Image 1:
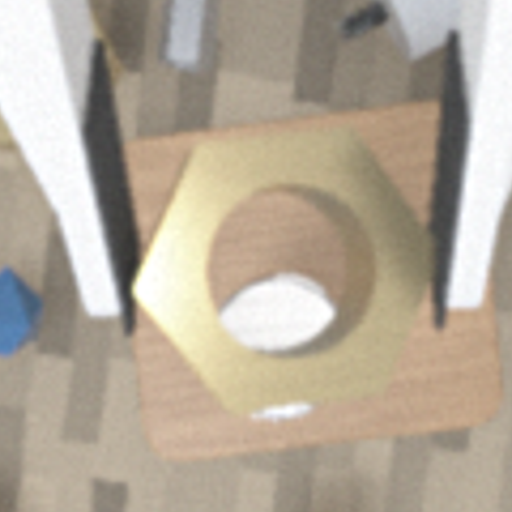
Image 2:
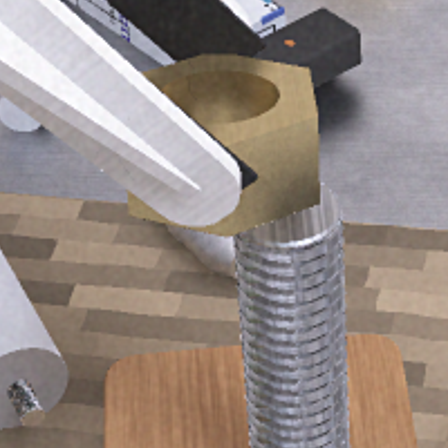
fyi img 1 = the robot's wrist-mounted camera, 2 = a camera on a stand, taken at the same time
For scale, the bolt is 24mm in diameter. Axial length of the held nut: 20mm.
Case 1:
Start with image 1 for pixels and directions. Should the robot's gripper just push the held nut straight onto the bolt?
No. Swing the held nut's rear end 11 degrees left, pivoting on its leading end. Move the held nut 1.1 mm right and 12.8 mm toward the bottom of the picture. Then slide it straight on.
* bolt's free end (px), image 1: (277, 348)
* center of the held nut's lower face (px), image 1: (270, 270)
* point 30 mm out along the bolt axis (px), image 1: (273, 362)
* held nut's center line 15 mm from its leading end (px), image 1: (285, 271)
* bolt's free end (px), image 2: (286, 208)
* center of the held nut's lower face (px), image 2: (223, 184)
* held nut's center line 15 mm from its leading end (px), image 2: (219, 120)
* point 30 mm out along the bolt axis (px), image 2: (280, 94)
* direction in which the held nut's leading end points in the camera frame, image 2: [-0.01, 0.88, 0.48]
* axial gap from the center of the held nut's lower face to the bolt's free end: 7.6 mm
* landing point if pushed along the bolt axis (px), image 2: (225, 212)
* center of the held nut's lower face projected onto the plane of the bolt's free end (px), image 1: (271, 270)
